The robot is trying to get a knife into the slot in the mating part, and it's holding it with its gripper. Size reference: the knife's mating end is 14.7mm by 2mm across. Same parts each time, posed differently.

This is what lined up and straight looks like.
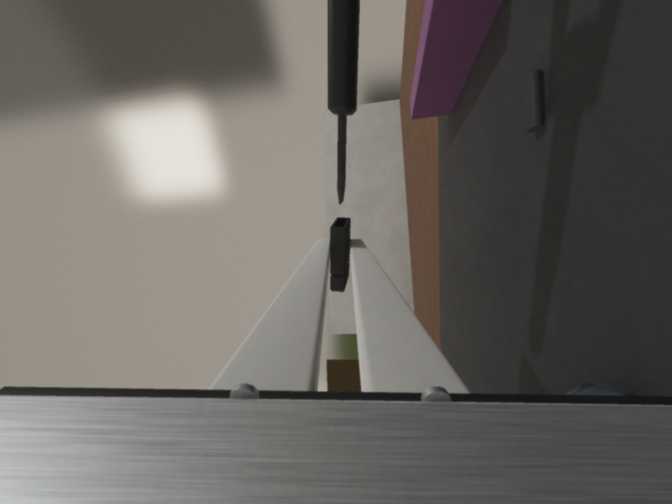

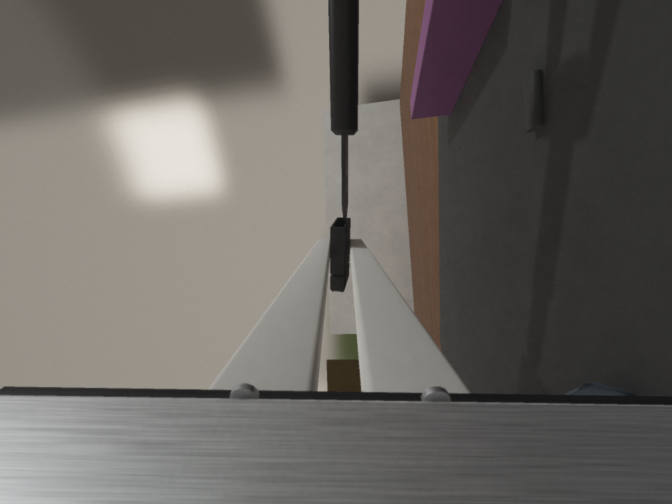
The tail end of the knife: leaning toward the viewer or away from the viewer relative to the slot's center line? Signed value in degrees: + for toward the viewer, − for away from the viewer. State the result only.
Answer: -1
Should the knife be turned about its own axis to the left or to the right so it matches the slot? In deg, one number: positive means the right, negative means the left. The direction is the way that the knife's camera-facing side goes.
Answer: -3
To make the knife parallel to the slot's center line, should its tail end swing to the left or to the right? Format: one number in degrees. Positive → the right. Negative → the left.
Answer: +1
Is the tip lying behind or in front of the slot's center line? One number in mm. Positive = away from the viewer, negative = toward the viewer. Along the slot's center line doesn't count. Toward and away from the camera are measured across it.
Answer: -0.4
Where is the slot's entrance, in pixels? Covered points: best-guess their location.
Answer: (341, 222)

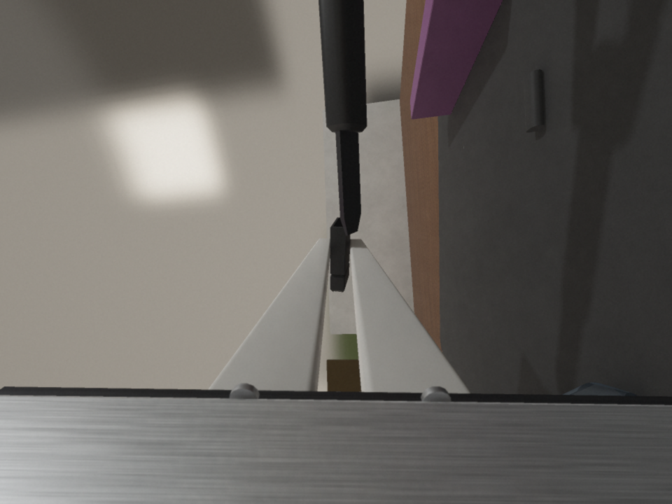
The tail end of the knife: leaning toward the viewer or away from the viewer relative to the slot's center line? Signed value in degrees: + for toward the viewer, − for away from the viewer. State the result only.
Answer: -5
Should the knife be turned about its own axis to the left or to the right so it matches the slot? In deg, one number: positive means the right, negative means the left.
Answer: +23
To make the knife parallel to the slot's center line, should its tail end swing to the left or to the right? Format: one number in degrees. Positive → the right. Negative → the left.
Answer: +4
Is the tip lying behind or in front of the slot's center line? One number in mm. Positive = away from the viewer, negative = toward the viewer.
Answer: -27.2
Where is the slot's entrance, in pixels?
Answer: (341, 222)

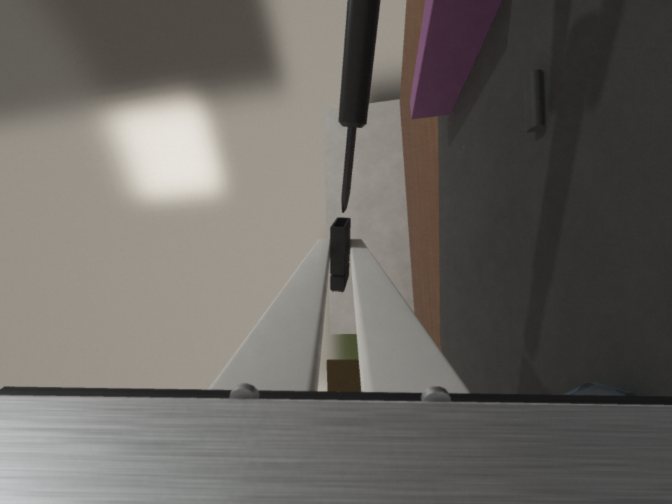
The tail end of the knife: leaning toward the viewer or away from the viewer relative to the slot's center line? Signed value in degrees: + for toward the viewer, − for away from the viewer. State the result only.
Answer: +3
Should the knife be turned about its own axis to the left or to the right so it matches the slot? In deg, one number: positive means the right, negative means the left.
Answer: +2
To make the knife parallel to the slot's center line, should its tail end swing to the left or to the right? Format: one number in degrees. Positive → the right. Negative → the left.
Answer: -4
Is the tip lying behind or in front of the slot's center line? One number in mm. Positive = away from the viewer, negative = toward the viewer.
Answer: +4.3
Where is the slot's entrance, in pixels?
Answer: (341, 222)

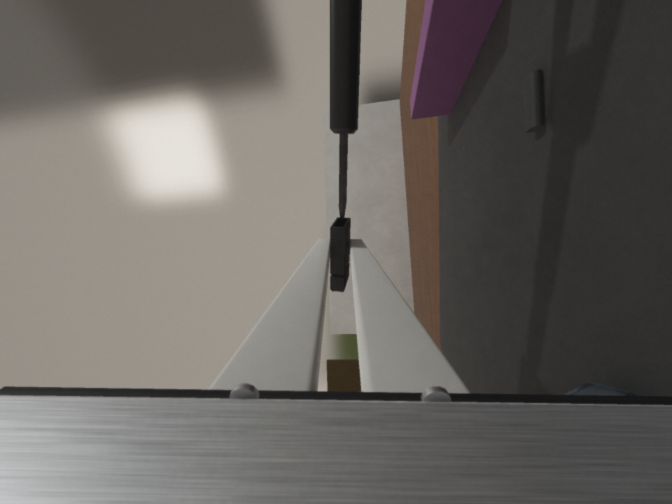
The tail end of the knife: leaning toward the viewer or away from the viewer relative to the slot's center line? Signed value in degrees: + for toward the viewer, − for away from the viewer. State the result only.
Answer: 0
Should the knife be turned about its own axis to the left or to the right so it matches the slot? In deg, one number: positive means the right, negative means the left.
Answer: 0
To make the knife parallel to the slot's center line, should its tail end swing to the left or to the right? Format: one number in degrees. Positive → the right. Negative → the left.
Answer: 0
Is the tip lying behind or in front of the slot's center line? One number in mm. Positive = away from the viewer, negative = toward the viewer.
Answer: -0.1
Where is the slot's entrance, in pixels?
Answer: (341, 222)

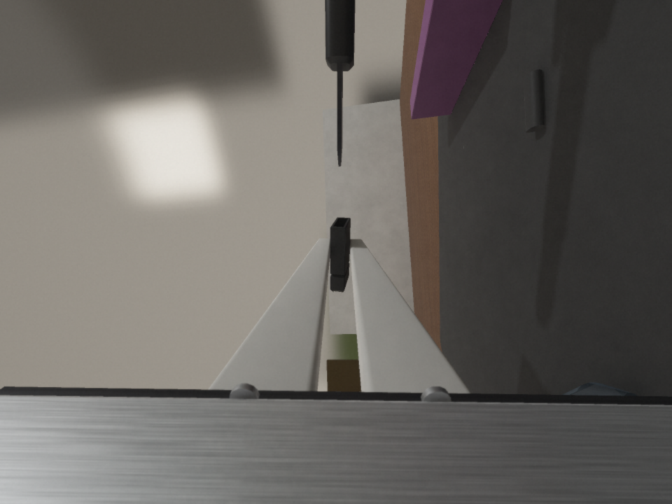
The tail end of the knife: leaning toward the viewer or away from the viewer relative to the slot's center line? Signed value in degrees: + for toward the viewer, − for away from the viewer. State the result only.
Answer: -2
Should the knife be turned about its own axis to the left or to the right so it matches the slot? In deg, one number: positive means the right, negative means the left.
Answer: -7
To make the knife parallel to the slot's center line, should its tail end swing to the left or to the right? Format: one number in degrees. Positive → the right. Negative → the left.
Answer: 0
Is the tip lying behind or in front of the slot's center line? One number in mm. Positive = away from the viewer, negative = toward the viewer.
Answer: -3.2
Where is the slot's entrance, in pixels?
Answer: (341, 222)

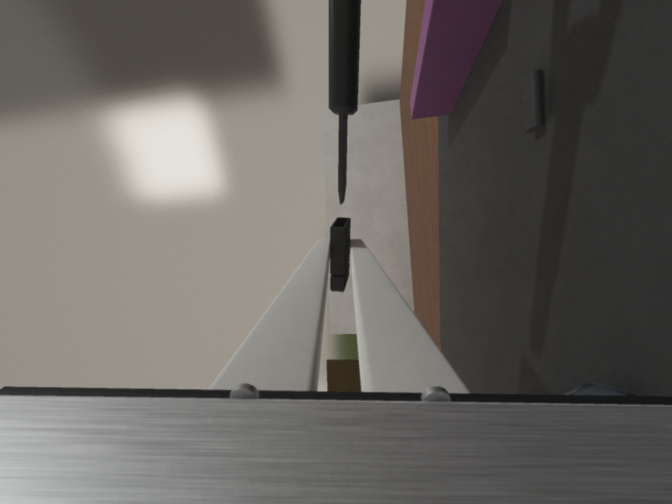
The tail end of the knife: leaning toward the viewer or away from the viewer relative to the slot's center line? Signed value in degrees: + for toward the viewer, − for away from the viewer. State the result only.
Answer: 0
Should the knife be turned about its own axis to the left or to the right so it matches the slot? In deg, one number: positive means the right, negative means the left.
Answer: 0
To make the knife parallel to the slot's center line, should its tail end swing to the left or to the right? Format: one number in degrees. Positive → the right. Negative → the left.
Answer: 0
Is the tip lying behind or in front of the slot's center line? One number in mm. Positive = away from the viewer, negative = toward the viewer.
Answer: -0.9
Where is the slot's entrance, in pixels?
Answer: (341, 222)

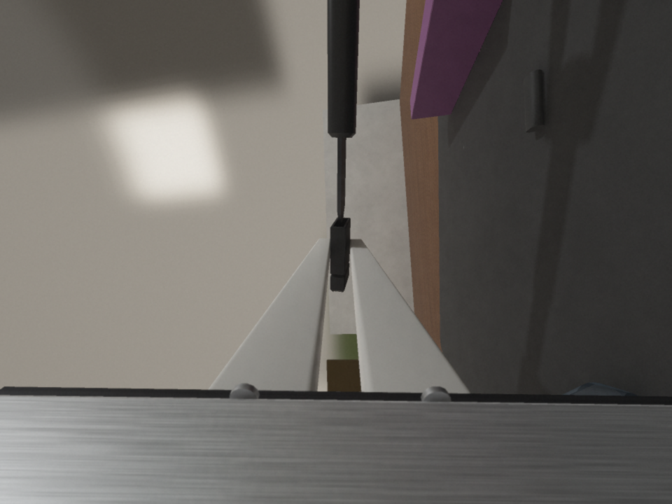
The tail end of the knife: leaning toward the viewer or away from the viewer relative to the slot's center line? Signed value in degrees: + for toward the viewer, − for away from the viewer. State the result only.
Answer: 0
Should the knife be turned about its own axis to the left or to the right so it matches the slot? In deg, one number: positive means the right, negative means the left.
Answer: 0
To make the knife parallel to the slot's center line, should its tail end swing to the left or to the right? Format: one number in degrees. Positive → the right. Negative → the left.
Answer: 0
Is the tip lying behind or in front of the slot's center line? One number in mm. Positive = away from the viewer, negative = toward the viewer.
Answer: 0.0
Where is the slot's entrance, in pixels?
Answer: (341, 222)
